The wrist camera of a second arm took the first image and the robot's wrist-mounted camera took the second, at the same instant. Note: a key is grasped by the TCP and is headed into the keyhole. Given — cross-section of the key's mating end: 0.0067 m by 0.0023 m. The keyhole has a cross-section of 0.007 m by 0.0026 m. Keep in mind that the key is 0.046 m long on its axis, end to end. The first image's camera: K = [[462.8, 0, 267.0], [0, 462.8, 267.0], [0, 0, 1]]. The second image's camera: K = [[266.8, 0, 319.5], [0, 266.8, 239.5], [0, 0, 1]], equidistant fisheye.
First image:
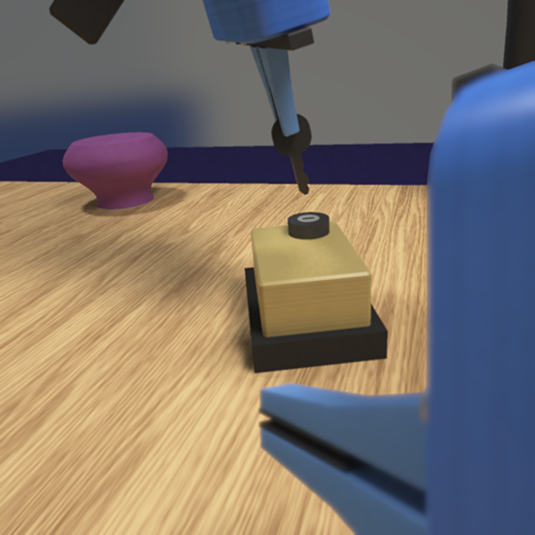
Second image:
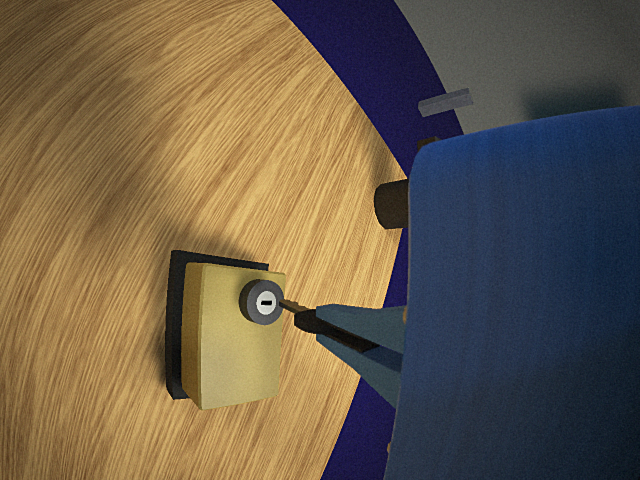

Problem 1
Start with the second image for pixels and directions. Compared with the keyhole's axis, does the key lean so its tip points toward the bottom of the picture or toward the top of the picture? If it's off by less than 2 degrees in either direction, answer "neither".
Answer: up
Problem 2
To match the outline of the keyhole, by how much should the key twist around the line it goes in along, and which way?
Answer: Clockwise, 10°.
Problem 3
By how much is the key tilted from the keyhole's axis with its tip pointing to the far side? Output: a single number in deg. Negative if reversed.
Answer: 11
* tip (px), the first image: [306, 193]
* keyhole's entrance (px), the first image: [308, 218]
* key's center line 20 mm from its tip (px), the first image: [298, 161]
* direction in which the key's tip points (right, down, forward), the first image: [0.26, 0.82, 0.50]
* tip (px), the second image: [282, 301]
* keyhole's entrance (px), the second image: [266, 302]
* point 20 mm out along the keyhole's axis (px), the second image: [290, 307]
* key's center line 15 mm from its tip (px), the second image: [297, 308]
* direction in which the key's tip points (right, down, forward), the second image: [-0.56, -0.01, 0.83]
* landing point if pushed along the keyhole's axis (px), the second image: [266, 298]
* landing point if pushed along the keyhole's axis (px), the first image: [306, 217]
